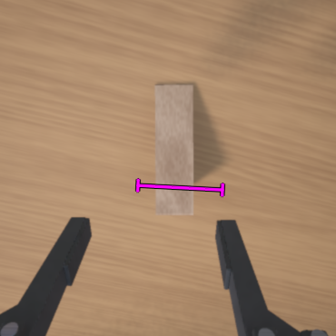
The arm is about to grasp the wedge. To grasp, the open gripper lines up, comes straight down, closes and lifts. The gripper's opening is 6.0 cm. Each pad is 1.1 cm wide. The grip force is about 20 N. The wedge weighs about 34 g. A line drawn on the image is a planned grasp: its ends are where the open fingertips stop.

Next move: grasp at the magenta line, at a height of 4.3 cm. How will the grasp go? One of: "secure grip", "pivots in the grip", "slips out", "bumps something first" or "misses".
misses
